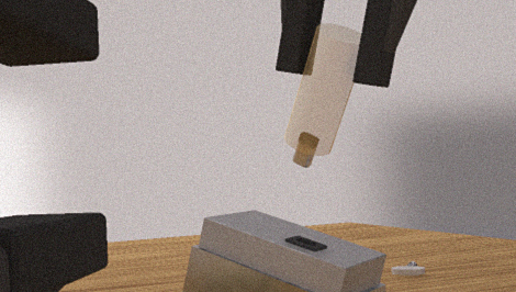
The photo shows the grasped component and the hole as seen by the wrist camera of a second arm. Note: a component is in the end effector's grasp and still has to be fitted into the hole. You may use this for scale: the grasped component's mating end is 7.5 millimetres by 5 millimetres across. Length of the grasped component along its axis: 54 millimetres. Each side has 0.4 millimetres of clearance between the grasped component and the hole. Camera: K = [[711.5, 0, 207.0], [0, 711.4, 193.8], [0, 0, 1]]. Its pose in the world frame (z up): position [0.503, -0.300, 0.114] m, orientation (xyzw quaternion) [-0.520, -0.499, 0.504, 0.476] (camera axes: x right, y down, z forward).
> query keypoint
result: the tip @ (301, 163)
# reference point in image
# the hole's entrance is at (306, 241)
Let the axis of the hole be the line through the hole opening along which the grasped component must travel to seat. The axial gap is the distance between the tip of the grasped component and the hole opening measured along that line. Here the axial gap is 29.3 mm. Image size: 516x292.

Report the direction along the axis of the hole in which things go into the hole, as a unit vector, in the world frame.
[-0.16, -0.23, -0.96]
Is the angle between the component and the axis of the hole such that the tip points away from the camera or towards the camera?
away
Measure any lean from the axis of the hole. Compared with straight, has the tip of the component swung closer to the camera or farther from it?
farther
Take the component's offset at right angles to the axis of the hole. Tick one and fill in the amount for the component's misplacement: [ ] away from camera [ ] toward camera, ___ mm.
Away from camera, 5.4 mm
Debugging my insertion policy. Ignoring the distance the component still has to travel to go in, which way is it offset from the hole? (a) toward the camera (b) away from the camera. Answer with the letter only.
b
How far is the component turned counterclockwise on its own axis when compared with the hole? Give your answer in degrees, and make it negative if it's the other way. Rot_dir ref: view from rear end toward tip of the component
+4
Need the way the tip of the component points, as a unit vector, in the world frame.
[-0.49, -0.25, -0.84]
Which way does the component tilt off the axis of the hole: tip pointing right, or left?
left
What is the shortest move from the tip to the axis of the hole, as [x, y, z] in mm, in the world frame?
[6.4, 7.3, -2.9]
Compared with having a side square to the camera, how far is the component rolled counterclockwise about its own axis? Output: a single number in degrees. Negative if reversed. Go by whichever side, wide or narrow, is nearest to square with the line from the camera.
-21
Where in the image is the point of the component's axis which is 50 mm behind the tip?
(339, 43)
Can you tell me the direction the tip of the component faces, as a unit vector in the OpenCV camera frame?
[-0.20, 0.83, 0.52]
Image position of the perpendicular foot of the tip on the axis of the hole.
(322, 169)
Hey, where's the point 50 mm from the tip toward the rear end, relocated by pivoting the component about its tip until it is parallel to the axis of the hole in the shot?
(329, 34)
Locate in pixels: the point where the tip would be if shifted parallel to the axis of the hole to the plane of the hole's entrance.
(285, 233)
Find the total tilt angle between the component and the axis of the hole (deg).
20°
